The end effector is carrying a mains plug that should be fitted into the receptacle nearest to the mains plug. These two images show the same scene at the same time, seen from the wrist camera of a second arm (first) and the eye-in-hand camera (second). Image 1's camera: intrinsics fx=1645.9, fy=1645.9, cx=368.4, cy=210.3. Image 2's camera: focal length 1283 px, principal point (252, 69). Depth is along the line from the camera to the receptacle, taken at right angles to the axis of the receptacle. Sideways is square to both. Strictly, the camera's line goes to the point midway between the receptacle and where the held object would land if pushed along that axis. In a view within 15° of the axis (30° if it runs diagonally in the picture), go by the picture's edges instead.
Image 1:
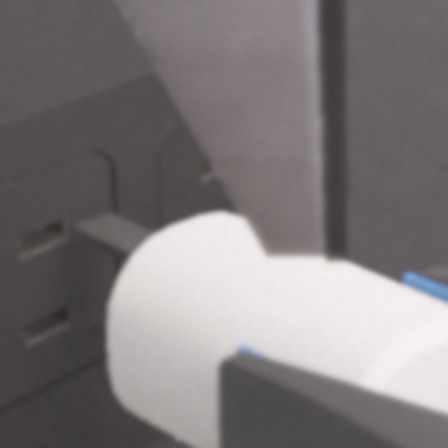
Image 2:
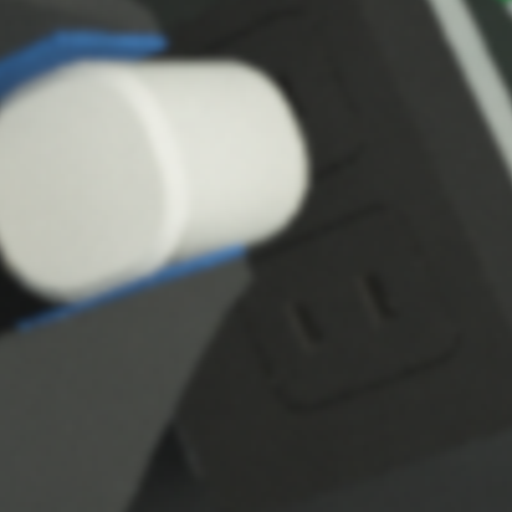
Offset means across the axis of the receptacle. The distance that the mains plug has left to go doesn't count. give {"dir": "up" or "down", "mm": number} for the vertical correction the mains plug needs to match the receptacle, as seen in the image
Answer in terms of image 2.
{"dir": "up", "mm": 6}
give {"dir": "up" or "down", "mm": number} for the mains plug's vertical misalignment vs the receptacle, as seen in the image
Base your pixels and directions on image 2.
{"dir": "down", "mm": 6}
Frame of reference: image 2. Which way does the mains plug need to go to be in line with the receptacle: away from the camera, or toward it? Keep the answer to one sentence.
It needs to go away from the camera.
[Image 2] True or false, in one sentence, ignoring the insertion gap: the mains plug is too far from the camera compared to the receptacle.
False, it is not too far from the camera.
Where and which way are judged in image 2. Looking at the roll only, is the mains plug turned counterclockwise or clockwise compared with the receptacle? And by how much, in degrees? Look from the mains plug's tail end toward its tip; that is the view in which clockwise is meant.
Clockwise, 2 deg
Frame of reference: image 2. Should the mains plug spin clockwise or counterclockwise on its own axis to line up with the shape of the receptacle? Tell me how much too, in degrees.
Counterclockwise, 2 deg
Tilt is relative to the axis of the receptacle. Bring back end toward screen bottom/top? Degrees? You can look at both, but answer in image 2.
Toward screen bottom, 5°
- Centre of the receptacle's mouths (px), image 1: (46, 282)
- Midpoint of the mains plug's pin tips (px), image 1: (91, 268)
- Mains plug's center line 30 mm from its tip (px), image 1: (244, 343)
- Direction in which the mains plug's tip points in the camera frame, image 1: [-0.72, -0.28, 0.63]
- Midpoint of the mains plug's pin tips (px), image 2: (265, 151)
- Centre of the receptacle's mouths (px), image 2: (251, 117)
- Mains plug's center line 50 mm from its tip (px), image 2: (113, 176)
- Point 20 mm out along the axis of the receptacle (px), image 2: (199, 134)
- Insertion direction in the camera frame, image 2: [0.36, -0.09, 0.93]
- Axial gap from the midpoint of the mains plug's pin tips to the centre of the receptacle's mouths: 2 mm
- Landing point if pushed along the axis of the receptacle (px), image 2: (270, 148)
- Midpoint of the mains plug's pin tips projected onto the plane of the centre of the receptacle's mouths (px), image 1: (79, 262)
